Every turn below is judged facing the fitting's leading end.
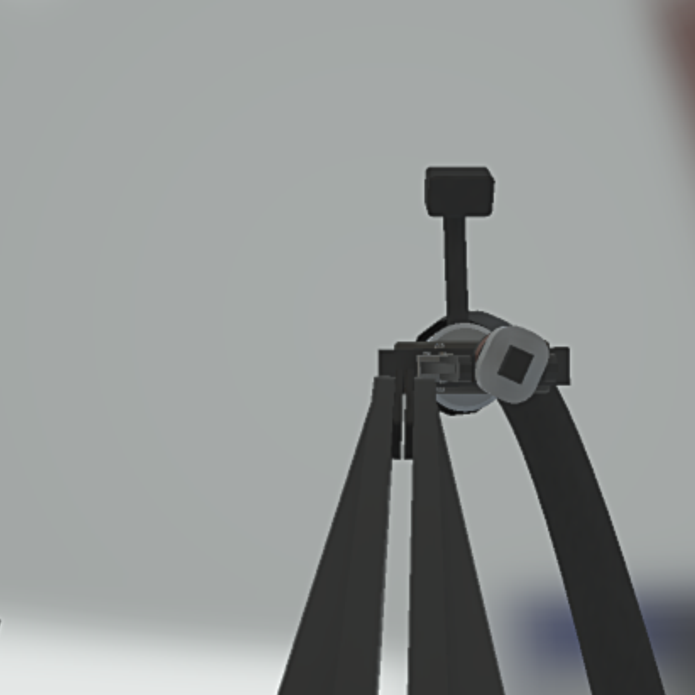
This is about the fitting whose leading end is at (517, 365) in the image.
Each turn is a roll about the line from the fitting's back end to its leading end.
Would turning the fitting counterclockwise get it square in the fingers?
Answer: Yes

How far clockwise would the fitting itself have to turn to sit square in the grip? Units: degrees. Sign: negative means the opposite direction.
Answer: -25.2
